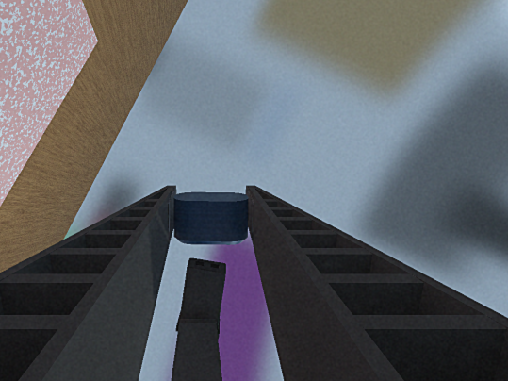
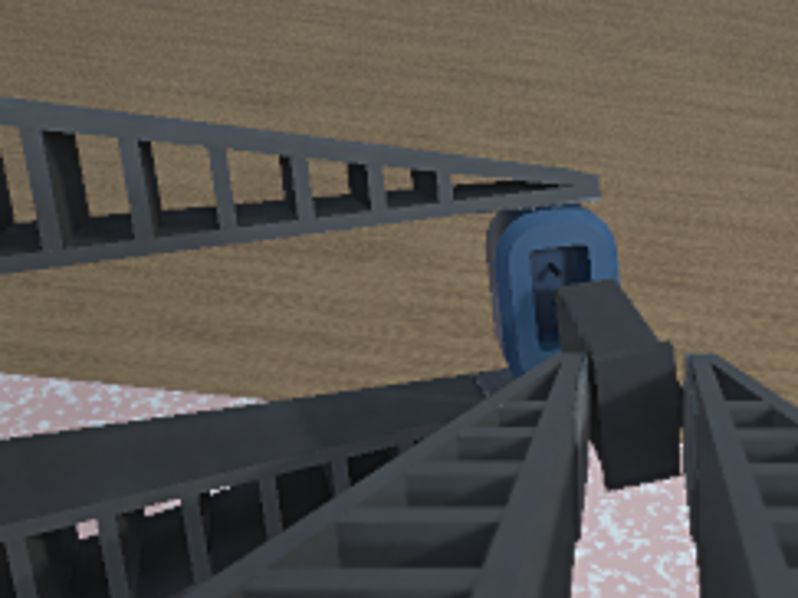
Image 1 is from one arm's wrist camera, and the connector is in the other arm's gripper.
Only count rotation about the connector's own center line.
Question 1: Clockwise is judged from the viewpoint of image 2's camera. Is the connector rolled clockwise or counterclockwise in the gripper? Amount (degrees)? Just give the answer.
Counterclockwise, 4°

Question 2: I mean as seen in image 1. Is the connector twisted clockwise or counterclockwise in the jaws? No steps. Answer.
Clockwise

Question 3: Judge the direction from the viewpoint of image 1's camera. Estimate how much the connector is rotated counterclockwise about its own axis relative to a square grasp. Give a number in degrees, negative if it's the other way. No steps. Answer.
-4

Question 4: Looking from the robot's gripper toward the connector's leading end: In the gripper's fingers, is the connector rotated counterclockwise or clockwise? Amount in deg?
Counterclockwise, 4°
